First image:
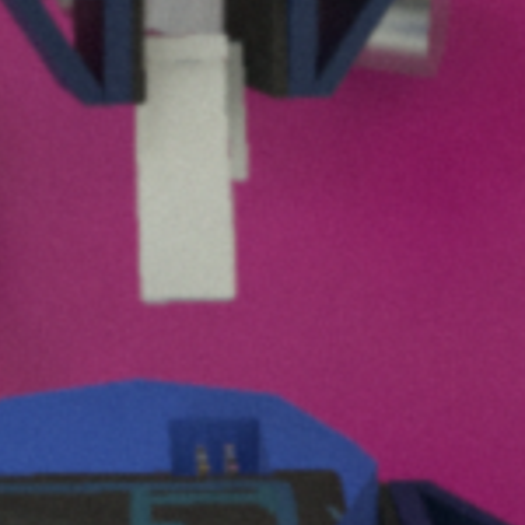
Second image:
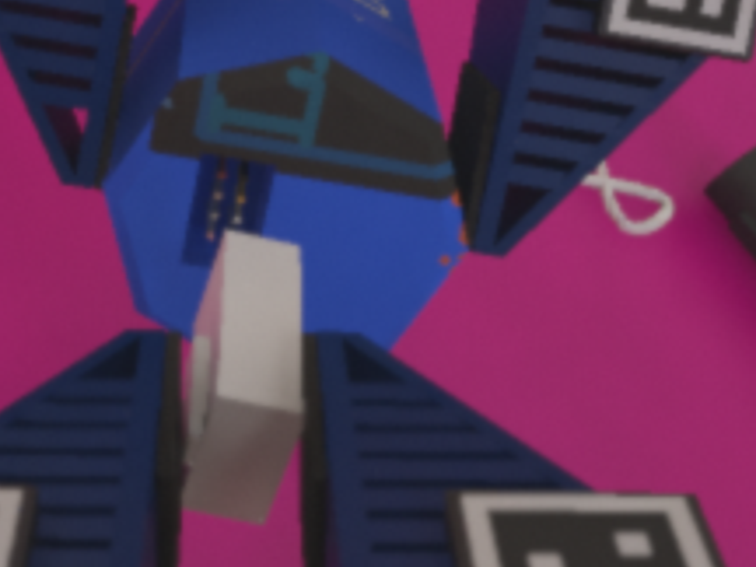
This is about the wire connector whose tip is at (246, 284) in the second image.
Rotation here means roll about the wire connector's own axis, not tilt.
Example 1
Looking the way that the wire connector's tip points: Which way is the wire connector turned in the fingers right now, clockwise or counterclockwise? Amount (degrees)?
14.5° clockwise

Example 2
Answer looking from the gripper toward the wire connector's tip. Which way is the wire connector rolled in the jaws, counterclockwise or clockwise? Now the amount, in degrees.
14.5° clockwise

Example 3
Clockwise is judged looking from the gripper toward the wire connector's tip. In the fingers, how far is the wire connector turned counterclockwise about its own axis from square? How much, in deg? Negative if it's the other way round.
-14.5
